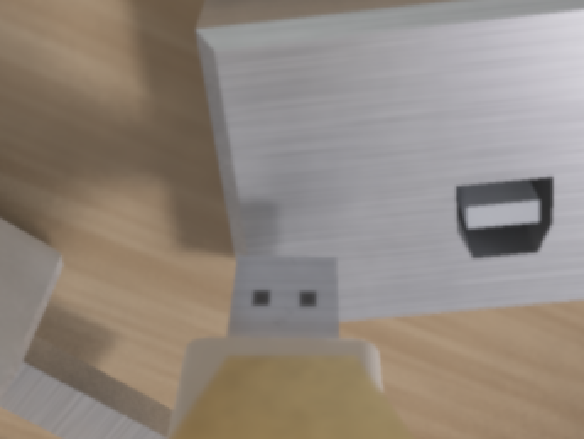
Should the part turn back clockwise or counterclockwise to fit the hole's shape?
counterclockwise
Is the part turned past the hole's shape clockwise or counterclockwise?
clockwise
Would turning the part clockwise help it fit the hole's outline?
No.
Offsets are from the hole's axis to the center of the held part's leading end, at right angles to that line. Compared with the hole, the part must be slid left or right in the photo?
Right
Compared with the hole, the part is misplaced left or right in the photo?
Left
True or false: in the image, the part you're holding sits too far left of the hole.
True
